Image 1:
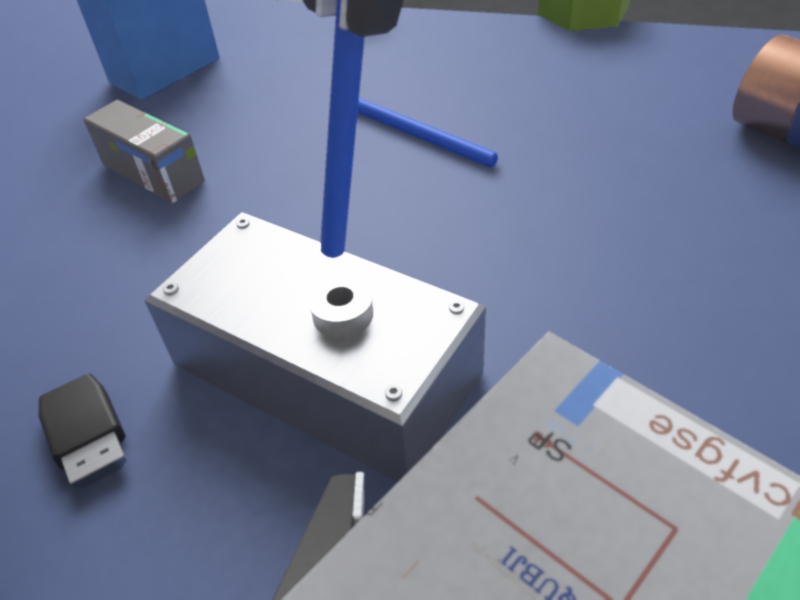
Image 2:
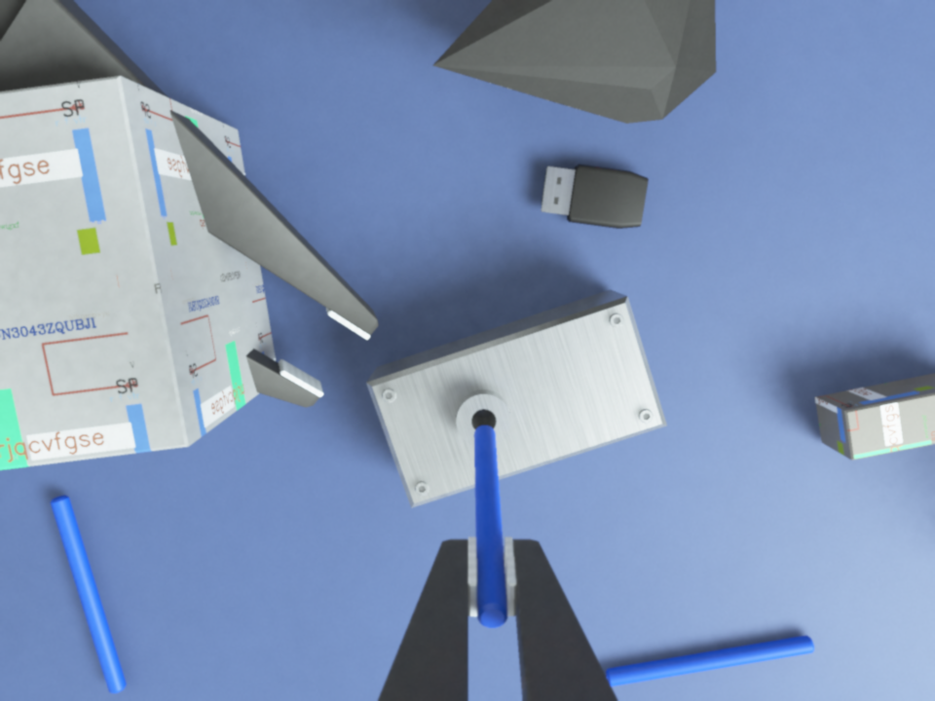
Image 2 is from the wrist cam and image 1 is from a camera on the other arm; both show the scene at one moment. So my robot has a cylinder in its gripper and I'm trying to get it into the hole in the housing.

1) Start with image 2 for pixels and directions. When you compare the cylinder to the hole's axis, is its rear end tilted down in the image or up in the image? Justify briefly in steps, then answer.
Leading end at [484, 433]
50 mm back along its center line: [489, 546]
If it were straight, that would be at [489, 494]
The difference has a component of 55.3 px down in the image
At about 4.58 px/mm, that's 55.3 / 4.58 = 12.1 mm
Its rear end leans asin(12.1 / 50) = 14° that way, so its leading end points up in the image
Answer: down
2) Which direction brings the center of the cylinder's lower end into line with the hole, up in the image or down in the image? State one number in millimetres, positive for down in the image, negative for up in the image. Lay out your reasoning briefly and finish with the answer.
Leading end at [484, 433], hole at [483, 421]
Gap along the axis ≈ 14.6 mm
Pushed straight in, it lands at [483, 420]
Its miss has a component of 0.5 px up in the image
Scale that way ≈ 3.38 px/mm
Offset = 0.5 / 3.38 = 0.1 mm
Answer: +0.1
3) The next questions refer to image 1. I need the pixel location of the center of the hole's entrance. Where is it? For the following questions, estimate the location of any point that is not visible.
[340, 296]
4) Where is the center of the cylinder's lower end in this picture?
[332, 253]
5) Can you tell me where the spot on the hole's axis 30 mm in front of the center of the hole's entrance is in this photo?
[323, 201]
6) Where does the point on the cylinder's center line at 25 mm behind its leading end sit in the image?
[339, 155]
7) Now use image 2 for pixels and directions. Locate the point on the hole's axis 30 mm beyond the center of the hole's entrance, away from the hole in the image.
[486, 449]
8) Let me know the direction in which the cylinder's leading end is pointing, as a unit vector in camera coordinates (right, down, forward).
[0.00, -0.38, 0.93]
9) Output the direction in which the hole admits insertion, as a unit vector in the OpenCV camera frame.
[0.00, -0.15, 0.99]
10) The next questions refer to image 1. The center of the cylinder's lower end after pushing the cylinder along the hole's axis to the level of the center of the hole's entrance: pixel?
[339, 296]
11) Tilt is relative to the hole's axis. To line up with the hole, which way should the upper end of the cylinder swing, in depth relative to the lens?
Toward the lens
